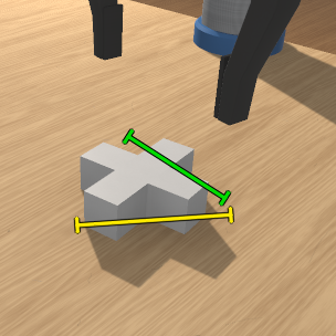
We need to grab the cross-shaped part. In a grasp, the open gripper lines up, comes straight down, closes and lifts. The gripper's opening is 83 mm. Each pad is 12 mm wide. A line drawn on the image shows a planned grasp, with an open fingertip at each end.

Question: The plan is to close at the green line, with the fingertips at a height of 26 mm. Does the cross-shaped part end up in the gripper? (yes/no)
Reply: no
